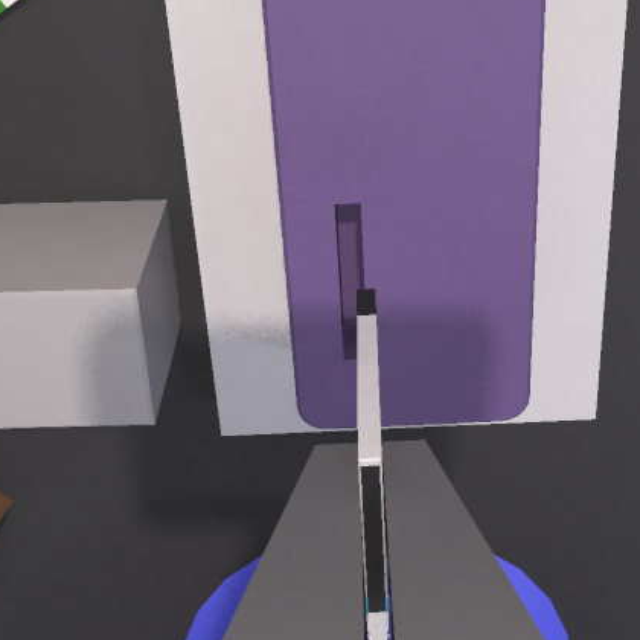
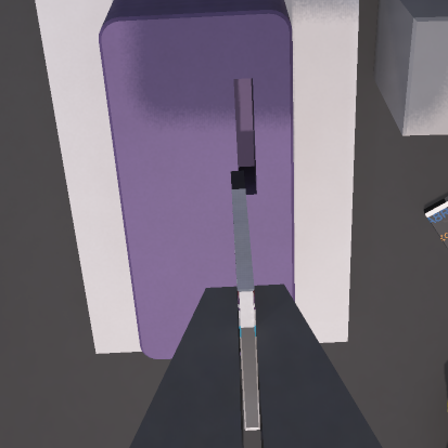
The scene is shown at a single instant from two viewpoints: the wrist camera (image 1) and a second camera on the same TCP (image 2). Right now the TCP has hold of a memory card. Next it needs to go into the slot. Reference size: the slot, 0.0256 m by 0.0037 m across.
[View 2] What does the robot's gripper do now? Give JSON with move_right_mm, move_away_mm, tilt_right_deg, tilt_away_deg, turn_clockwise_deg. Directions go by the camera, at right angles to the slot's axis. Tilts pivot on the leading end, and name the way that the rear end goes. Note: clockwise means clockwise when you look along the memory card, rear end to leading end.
{"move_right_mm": 2.0, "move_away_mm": -3.3, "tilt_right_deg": -1, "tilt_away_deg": 0, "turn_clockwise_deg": 0}

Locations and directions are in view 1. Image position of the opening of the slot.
(351, 284)

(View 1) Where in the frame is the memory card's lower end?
(370, 377)

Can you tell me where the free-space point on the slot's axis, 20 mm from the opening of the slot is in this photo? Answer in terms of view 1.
(353, 357)

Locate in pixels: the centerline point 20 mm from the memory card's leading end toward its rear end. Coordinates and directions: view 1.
(372, 482)

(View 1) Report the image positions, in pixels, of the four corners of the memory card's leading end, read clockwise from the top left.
(356, 288), (375, 287), (382, 457), (365, 458)

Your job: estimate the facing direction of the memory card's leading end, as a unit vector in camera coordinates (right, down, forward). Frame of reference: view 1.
[0.00, -0.48, 0.88]

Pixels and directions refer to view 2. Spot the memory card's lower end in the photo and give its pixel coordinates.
(240, 233)

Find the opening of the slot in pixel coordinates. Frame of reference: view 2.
(245, 139)

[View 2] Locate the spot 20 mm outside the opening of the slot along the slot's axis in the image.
(249, 187)

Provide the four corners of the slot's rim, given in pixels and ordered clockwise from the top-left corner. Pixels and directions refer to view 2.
(233, 79), (252, 78), (256, 194), (239, 195)

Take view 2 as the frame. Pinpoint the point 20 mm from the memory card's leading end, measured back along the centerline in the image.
(245, 307)

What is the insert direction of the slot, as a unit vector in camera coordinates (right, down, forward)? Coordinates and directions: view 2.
[-0.02, -0.48, 0.88]

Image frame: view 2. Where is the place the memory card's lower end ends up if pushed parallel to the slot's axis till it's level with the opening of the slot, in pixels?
(236, 154)

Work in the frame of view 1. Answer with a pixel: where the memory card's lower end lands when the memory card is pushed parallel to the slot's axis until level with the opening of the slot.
(364, 263)
